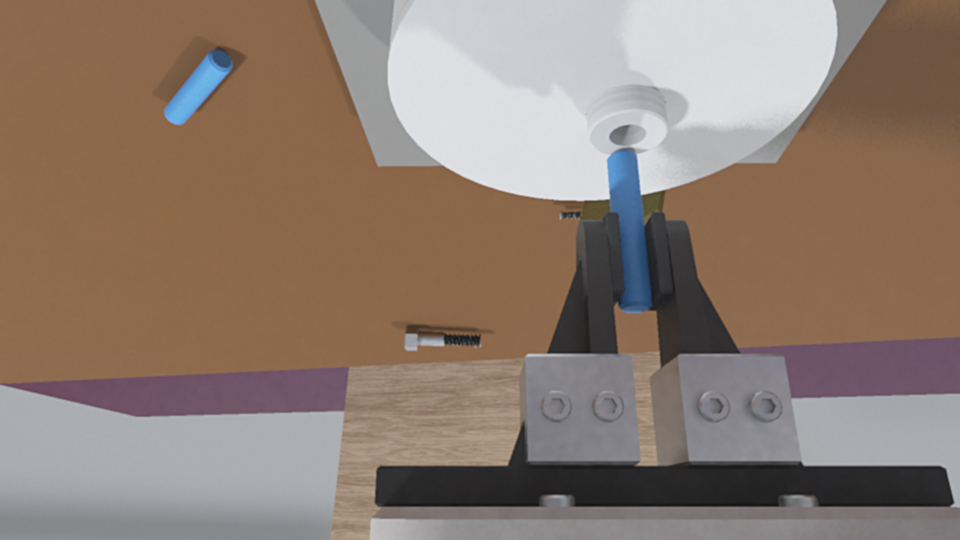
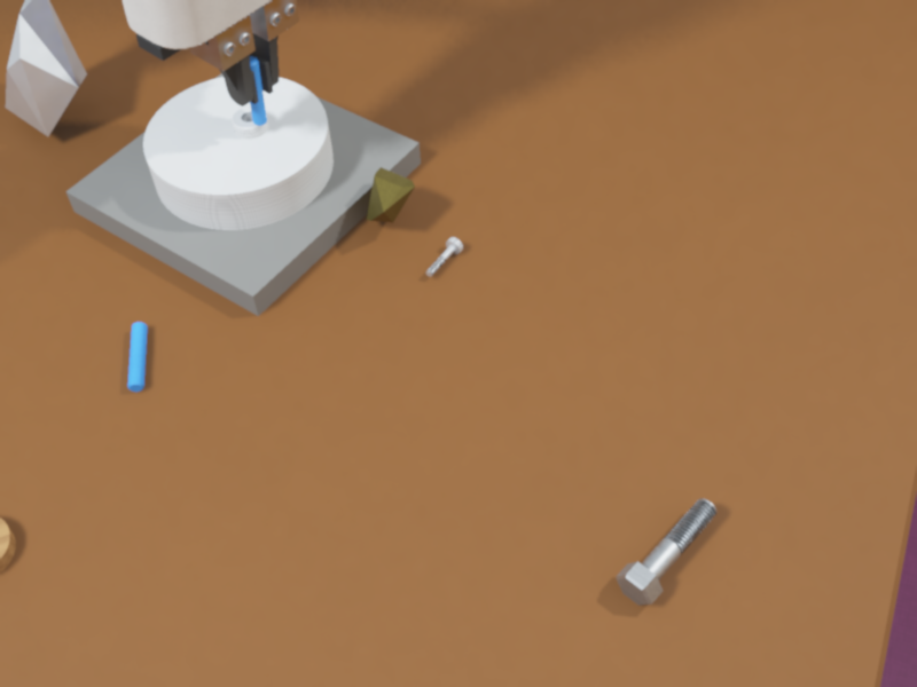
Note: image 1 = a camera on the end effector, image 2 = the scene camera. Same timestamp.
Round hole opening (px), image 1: [627, 135]
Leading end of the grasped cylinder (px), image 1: [621, 156]
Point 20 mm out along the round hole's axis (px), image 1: [634, 231]
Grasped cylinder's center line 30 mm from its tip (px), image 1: [634, 301]
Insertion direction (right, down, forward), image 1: [0.03, -0.92, 0.39]
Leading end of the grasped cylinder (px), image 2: [260, 122]
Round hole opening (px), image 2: [249, 116]
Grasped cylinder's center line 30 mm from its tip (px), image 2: [250, 63]
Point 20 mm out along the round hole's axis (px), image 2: [240, 78]
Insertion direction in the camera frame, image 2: [0.04, 0.63, 0.77]
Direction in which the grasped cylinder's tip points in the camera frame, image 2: [-0.01, 0.63, 0.78]
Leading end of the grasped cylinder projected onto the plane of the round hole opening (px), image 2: [260, 122]
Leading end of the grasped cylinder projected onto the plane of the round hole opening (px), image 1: [621, 155]

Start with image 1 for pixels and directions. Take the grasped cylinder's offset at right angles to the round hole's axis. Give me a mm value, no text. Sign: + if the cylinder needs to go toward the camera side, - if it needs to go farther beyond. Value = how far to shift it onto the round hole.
6.4

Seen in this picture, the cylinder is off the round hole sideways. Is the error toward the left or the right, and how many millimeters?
Toward the left, 1.4 mm

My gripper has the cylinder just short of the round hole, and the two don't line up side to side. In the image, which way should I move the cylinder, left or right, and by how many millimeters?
Right, 1.4 mm

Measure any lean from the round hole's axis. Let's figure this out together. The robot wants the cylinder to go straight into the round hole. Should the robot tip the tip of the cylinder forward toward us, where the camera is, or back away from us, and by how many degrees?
Back away from us, 3 degrees.

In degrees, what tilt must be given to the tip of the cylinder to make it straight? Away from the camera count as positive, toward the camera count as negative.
+3°
